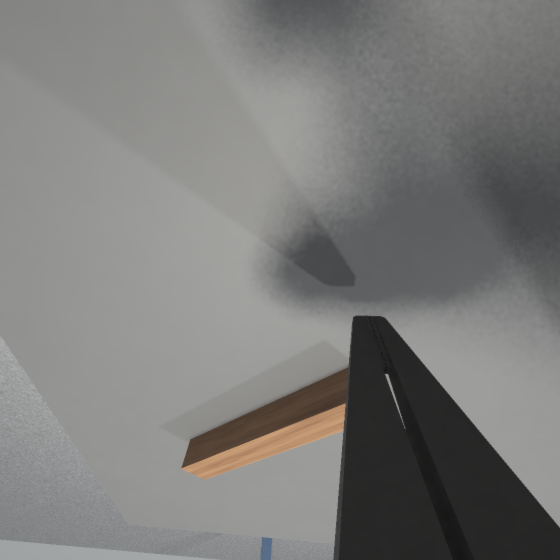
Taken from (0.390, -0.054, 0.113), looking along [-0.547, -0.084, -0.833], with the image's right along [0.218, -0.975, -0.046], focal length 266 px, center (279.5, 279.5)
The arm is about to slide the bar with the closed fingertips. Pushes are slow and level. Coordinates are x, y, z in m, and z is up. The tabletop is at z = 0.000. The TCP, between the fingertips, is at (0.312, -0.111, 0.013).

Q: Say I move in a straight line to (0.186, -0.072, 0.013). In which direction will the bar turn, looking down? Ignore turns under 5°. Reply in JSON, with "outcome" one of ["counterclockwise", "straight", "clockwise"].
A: {"outcome": "straight"}

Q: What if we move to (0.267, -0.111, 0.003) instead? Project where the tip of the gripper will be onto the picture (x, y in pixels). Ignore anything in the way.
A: (334, 361)

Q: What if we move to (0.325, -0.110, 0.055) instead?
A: (407, 377)

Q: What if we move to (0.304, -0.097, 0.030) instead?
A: (337, 352)
